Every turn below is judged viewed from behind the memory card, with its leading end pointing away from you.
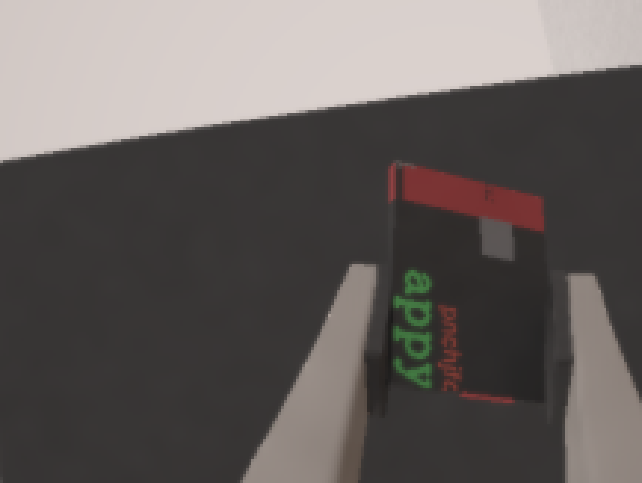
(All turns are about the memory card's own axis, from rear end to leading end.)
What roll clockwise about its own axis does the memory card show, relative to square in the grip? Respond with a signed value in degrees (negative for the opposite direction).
28
